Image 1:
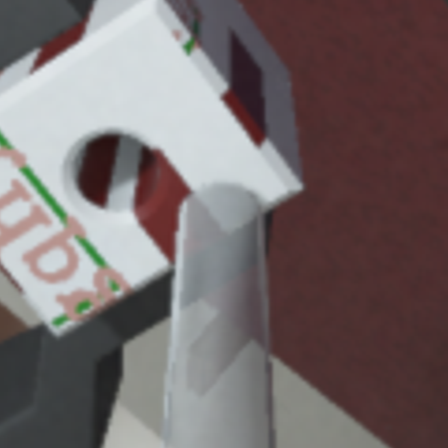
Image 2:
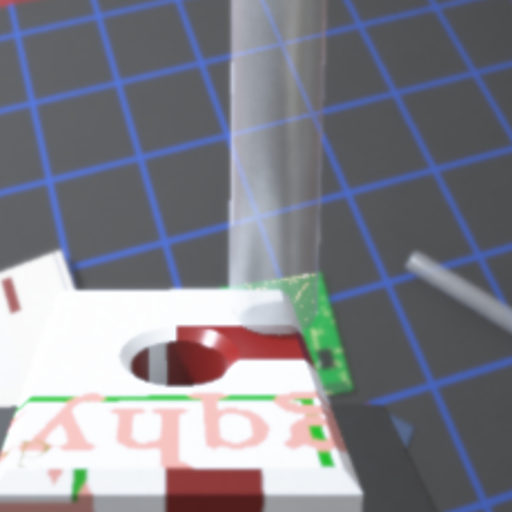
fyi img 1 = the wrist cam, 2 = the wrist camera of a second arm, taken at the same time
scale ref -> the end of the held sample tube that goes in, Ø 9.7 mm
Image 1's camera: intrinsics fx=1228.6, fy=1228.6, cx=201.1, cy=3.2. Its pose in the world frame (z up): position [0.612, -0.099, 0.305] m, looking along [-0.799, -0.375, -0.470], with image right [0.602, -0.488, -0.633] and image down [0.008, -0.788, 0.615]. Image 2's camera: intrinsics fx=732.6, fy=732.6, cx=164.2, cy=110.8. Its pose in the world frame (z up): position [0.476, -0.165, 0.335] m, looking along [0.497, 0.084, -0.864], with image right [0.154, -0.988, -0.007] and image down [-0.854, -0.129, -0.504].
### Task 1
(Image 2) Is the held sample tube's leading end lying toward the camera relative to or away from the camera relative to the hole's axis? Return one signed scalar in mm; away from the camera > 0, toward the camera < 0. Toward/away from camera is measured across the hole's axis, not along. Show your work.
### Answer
Image 2: tip at [272, 316], hole at [179, 354]
Image 1: tip at [221, 215], hole at [115, 177]
Let g be the gap along the axis, d the offset away from image 2's camera, and s the offset to the right in image 2
s ≈ 10.1 mm
In image 2 it looks 4.1 mm out along the axis: 0.88 g + 0.48 d - 0.03 s = 4.1
In image 1 it looks 2.0 mm out along the axis: 0.45 g - 0.59 d + 0.67 s = 2.0
Solving: g = 0.4 mm, d = 8.4 mm
So: 8.4
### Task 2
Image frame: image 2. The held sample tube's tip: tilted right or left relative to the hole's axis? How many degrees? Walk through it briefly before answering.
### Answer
Tip at [272, 316]
30 mm back along its center line: [277, 51]
If it were straight, that would be at [277, 51]
The difference has a component of 0.0 px right
At about 9.55 px/mm, that's 0.0 / 9.55 = 0.0 mm
Its back end leans asin(0.0 / 30) = 0° that way
So: 0°
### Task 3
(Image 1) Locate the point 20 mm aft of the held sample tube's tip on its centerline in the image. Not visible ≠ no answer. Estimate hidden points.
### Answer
[220, 309]
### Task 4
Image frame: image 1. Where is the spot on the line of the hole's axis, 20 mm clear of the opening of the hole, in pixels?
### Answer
[97, 266]
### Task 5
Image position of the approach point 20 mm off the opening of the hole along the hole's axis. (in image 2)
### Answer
[178, 166]
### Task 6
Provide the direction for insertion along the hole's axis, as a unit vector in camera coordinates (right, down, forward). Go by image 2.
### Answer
[0.01, 0.98, 0.18]
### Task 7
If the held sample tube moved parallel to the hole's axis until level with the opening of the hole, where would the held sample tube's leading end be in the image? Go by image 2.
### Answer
[272, 320]
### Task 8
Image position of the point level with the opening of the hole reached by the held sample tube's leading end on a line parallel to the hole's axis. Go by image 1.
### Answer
[221, 213]
